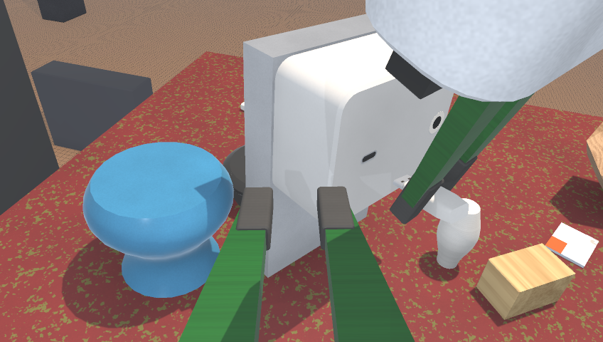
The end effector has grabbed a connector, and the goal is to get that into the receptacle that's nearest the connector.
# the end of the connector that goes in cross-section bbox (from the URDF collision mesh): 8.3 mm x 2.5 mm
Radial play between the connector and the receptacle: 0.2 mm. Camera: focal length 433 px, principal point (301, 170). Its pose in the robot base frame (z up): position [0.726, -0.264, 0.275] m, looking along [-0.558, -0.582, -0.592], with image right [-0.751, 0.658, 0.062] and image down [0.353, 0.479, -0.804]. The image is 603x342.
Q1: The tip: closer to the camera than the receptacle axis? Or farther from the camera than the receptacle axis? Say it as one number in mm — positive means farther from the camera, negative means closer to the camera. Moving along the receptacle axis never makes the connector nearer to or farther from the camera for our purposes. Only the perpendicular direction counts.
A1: 3.4
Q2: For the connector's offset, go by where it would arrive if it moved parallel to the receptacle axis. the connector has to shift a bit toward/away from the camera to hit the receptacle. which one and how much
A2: toward, 3.4 mm
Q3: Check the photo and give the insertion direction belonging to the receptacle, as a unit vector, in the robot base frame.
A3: [0.00, -1.00, 0.00]
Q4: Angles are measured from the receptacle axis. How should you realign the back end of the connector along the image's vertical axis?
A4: Tilt it down
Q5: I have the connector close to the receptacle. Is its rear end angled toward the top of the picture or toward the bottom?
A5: Top
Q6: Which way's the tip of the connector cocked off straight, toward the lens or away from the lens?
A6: Away
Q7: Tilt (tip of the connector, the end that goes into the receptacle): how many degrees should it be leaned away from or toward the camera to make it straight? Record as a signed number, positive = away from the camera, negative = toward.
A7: -16°
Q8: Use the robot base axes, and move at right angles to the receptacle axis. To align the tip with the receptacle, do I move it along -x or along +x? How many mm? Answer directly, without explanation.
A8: 1.9 mm +x
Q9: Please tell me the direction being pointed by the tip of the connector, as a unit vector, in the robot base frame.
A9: [-0.20, -0.96, -0.20]
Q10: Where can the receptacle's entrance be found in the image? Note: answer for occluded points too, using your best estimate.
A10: (369, 156)
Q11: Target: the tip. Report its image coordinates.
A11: (400, 179)
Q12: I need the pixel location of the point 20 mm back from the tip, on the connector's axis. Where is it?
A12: (436, 200)
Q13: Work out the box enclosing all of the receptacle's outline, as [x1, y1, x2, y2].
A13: [362, 151, 375, 162]
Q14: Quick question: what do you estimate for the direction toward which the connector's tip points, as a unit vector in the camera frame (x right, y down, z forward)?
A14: [-0.50, -0.37, 0.79]
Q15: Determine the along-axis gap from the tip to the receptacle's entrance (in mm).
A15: 16.1
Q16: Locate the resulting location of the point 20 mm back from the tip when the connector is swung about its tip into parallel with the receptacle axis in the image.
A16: (441, 205)
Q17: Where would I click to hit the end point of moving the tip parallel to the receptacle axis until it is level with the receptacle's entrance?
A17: (370, 161)
